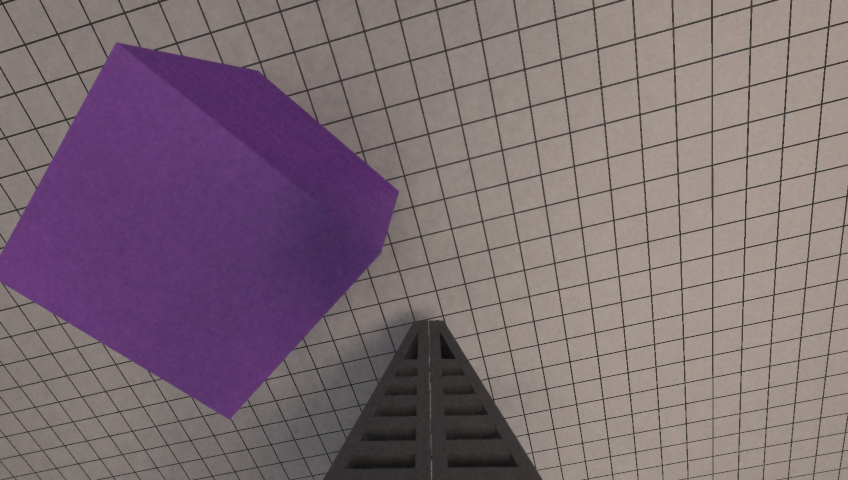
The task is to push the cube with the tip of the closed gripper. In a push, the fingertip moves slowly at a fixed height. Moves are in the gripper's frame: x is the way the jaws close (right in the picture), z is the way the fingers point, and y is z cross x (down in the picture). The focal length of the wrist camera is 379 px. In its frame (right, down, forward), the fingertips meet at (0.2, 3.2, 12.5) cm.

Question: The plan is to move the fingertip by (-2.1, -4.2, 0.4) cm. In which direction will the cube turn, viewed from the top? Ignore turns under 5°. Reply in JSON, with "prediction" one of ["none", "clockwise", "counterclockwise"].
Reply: {"prediction": "counterclockwise"}

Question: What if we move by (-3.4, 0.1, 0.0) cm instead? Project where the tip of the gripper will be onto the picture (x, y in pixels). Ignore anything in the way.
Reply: (326, 341)
